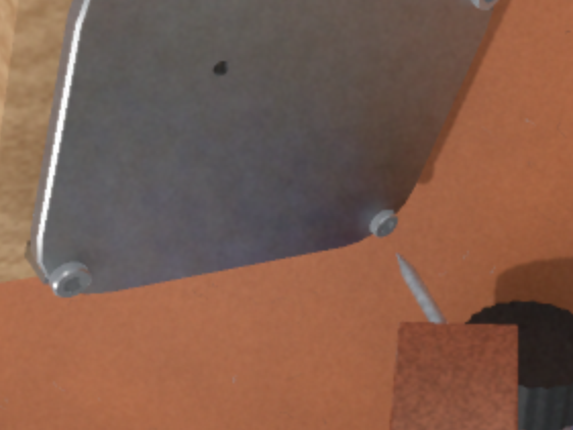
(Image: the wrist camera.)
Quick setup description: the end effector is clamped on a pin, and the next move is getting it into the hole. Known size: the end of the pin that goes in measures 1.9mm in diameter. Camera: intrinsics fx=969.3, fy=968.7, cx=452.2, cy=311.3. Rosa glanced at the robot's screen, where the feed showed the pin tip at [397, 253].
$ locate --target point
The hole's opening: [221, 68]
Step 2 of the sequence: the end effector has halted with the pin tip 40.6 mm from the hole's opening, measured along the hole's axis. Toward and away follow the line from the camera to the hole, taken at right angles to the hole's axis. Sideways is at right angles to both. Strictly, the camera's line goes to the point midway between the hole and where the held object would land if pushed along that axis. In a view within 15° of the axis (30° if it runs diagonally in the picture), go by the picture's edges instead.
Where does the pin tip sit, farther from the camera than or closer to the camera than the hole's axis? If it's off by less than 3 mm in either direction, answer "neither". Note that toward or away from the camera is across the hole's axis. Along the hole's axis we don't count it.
neither
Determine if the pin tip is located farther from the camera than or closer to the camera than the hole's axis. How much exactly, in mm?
0 mm
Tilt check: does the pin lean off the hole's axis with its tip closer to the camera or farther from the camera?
closer
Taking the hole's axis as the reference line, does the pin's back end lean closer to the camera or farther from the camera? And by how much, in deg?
farther, 6 deg
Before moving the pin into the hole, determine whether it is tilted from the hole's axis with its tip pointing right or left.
right
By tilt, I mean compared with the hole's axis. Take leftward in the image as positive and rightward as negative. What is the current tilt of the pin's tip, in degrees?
-11°
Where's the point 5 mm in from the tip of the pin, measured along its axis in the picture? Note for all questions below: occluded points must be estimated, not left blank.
[417, 286]
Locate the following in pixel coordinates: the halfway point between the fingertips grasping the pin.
[458, 350]
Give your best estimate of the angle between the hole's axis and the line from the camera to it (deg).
46 deg
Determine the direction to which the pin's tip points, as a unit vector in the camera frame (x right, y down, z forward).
[-0.49, -0.81, 0.31]
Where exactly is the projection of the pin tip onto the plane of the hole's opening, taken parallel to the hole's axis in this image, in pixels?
[224, 66]
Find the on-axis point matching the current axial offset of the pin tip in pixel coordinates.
[394, 255]
